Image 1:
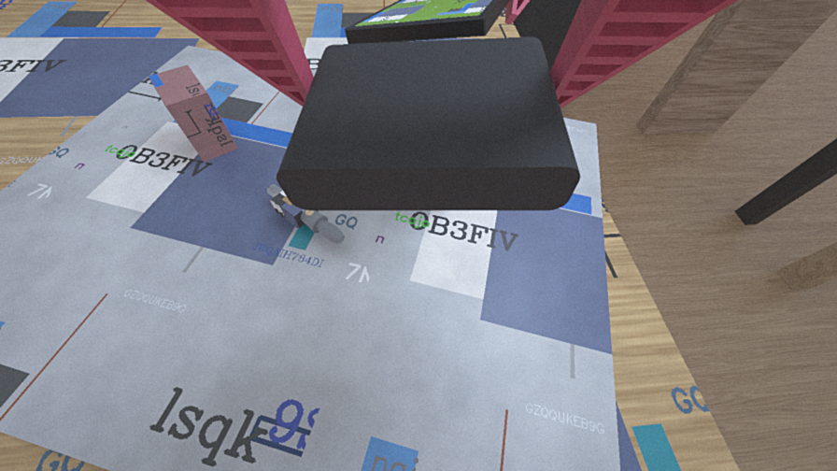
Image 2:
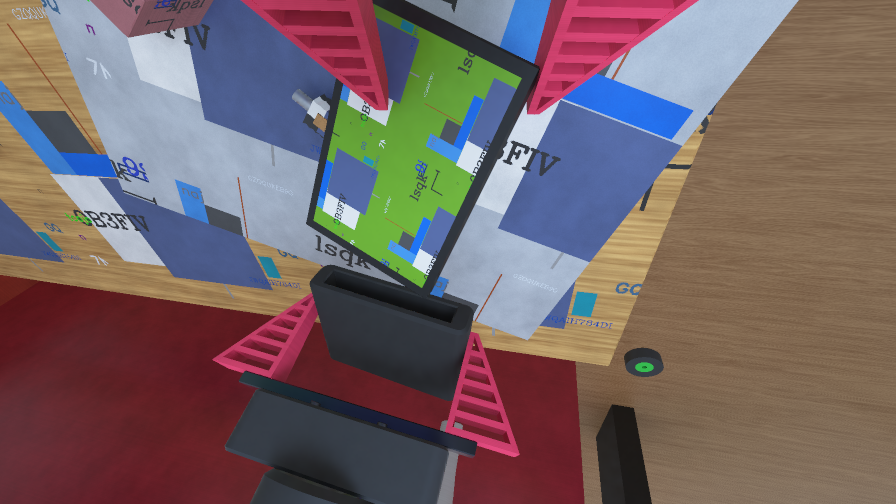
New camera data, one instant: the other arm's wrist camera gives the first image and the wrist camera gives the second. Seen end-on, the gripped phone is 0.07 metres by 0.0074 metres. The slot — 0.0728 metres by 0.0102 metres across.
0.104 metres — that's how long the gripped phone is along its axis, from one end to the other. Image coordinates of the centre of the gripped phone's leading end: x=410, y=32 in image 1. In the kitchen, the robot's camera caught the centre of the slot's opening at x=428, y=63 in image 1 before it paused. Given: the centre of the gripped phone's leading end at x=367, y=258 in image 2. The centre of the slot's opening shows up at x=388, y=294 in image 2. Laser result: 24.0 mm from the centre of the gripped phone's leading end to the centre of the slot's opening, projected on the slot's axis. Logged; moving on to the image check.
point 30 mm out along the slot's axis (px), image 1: x=430, y=28
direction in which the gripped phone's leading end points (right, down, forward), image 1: [-0.32, 0.67, -0.67]
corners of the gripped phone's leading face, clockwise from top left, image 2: x=307, y=225, x=316, y=221, x=429, y=292, x=424, y=298
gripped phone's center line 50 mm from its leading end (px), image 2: x=399, y=166
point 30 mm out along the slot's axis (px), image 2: x=386, y=252
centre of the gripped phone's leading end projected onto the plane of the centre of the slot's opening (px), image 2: x=371, y=291
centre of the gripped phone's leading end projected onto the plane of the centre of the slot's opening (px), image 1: x=406, y=61
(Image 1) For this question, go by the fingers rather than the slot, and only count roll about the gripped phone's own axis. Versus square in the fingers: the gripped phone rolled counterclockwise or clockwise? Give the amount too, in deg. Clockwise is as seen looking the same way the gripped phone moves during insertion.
clockwise, 22°
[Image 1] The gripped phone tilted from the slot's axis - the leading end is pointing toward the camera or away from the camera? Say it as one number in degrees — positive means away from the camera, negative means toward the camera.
-11
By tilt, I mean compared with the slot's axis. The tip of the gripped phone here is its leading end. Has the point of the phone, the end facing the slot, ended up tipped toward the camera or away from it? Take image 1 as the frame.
Toward the camera
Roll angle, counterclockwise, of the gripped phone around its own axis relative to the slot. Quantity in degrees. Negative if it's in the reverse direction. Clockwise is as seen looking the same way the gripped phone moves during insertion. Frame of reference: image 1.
-7
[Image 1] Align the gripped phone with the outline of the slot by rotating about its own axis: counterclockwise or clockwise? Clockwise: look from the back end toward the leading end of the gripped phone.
counterclockwise
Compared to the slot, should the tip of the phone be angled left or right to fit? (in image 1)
Right.
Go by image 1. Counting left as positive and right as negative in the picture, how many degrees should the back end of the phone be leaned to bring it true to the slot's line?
17°
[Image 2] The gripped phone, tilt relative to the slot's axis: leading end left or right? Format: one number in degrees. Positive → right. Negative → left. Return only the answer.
-20
